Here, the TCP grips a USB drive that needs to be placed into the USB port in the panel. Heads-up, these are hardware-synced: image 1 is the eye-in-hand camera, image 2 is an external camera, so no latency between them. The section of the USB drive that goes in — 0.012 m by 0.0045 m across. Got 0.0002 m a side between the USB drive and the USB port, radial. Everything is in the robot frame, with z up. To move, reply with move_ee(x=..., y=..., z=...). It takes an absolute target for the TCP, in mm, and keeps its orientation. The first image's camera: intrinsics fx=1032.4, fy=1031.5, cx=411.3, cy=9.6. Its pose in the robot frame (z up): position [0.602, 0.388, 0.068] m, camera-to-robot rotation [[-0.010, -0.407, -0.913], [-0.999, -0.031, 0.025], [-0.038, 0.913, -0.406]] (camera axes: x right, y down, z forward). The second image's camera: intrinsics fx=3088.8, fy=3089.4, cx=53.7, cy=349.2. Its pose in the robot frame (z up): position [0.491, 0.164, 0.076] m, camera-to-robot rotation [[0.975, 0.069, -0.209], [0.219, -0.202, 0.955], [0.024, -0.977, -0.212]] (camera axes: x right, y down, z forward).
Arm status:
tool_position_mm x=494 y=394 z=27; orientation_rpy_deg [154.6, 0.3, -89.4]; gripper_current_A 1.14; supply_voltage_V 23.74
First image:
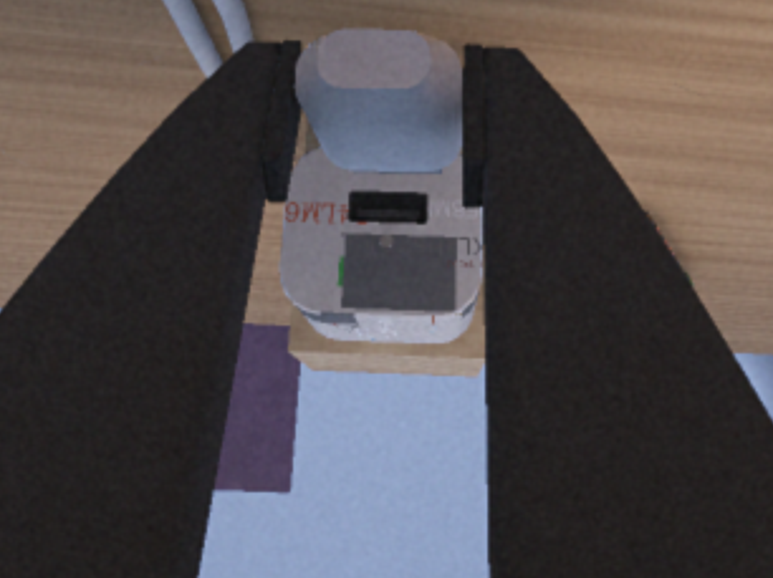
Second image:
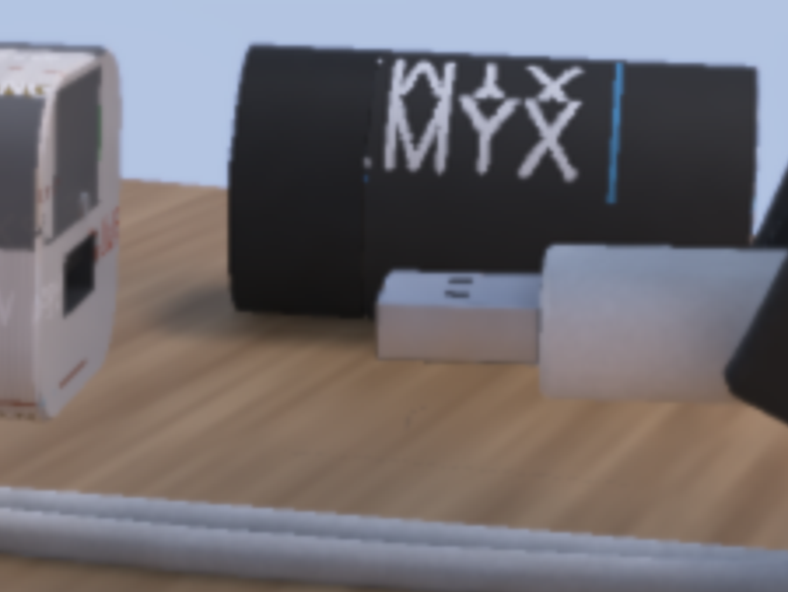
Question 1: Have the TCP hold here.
move_ee(x=494, y=394, z=27)
